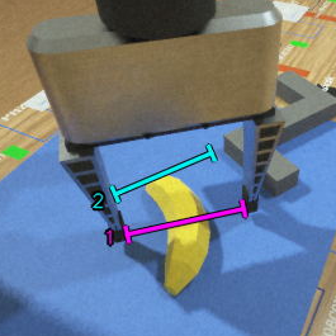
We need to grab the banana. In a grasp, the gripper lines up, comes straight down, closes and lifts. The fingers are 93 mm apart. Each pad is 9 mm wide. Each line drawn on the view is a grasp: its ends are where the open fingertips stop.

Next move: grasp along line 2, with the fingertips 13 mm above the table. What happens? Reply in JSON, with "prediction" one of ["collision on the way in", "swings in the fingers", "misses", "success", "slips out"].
{"prediction": "slips out"}
